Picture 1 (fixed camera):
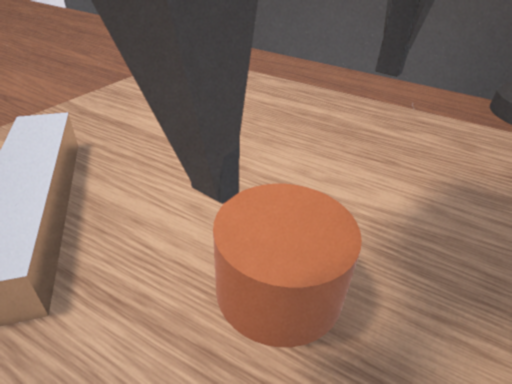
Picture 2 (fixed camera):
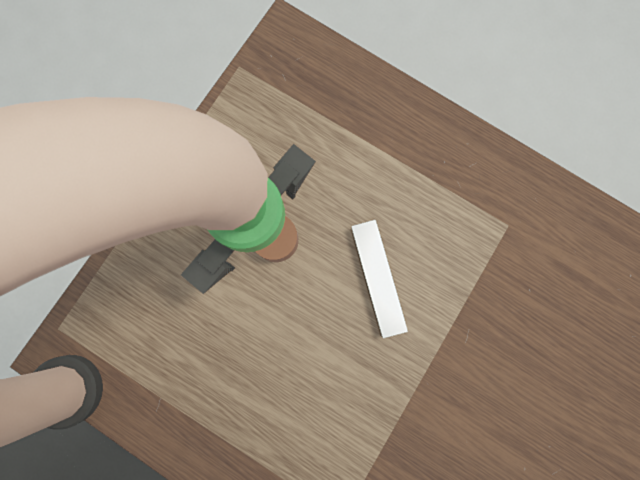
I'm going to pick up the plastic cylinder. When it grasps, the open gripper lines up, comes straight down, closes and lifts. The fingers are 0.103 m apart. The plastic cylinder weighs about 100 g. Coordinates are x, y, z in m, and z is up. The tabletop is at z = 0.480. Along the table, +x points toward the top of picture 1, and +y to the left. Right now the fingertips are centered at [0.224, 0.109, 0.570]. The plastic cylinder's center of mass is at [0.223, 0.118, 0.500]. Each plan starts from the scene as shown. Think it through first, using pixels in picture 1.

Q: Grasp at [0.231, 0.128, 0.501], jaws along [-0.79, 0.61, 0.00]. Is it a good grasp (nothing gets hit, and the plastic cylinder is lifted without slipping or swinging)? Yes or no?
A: Open fingertips: [178, 322] and [316, 192]
Their height above the table: 0.021 m
Way in: clear.
The fingers overlap it by 0.019 m from their tips.
Width at the pads: 0.057 m
Once gripped, the pads press on it about 20° from head-on.
Weight: about 100 g
Center of mass: [282, 259], 0.012 m horizontally from the middle of where it's gripped
The pads can hold that.
Answer: Yes

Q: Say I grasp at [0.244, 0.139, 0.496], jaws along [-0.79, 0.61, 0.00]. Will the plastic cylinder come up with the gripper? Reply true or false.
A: Open fingertips: [156, 300] and [293, 185]
Their height above the table: 0.016 m
Way in: clear.
The fingers overlap it by 0.024 m from their tips.
They only catch its edge, so the first finger pushes it aside.
Answer: false

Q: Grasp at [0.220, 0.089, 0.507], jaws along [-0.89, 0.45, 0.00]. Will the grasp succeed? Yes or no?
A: Open fingertips: [312, 359] and [377, 191]
Their height above the table: 0.027 m
Way in: clear.
The fingers overlap it by 0.013 m from their tips.
They only catch its edge, so the first finger pushes it aside.
Answer: No
